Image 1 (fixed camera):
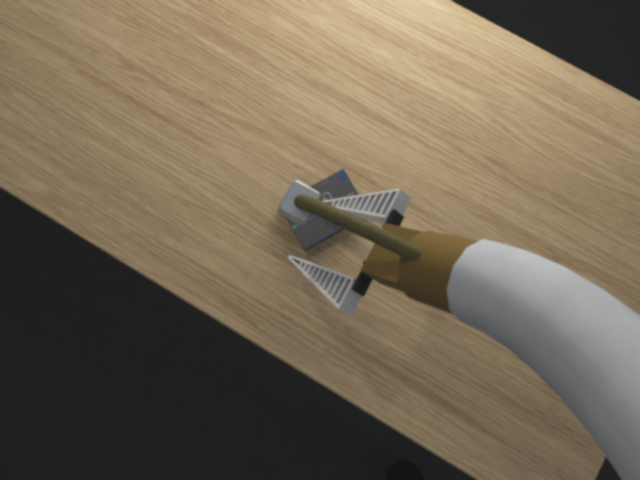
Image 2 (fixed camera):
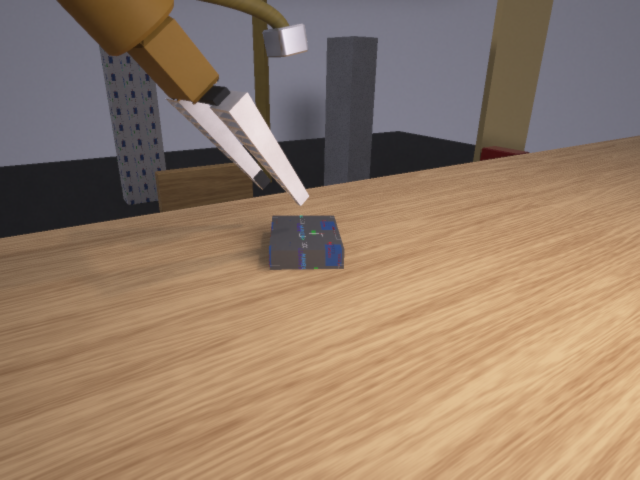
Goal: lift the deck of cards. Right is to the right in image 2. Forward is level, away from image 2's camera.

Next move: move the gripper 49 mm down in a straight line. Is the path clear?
No
